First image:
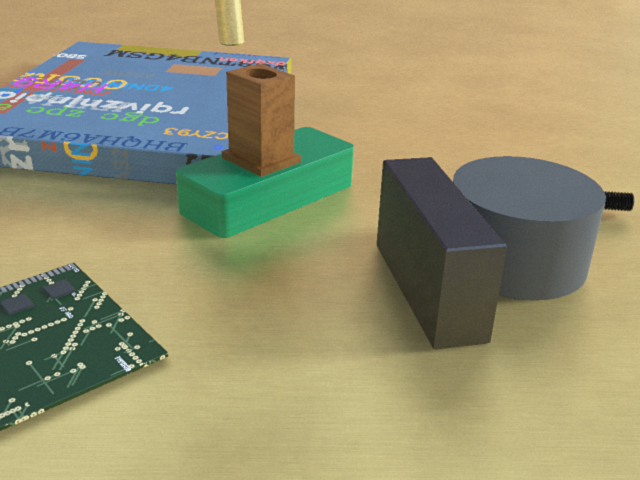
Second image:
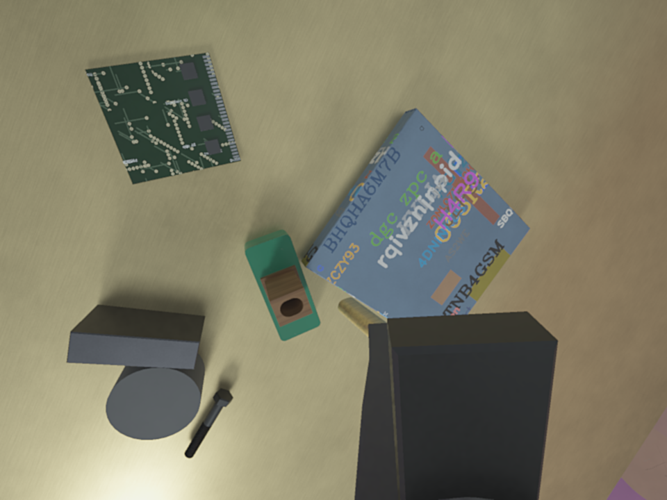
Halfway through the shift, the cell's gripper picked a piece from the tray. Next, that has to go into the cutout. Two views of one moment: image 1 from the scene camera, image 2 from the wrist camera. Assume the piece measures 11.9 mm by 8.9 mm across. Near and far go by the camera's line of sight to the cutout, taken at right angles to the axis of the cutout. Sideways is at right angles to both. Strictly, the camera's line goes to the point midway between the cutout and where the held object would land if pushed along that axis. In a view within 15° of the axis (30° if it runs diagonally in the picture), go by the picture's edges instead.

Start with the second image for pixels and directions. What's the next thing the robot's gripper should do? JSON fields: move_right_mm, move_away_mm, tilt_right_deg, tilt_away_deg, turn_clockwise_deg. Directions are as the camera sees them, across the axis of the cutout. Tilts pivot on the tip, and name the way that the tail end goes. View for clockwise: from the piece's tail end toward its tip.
{"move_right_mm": -27.6, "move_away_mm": -15.7, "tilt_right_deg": -7, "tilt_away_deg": -2, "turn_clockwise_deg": -11}
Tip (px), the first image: [231, 44]
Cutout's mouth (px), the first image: [260, 73]
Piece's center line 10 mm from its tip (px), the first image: [229, 19]
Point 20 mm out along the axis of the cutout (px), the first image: [260, 20]
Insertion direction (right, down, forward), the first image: [-0.03, 0.87, 0.49]
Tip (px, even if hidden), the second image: [346, 304]
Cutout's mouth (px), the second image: [291, 307]
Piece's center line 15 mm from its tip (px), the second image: [358, 314]
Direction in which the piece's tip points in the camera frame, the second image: [-0.42, -0.21, 0.89]
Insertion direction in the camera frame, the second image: [-0.29, -0.25, 0.92]
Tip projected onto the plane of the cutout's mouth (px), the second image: [344, 302]
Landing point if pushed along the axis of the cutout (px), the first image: [232, 51]
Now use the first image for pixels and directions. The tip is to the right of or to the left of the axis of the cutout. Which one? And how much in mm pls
11 mm left
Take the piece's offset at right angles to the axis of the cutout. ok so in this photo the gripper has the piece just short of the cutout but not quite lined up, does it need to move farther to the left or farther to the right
farther to the right
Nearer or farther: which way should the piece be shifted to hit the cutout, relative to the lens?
Nearer
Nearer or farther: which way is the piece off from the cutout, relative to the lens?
Farther
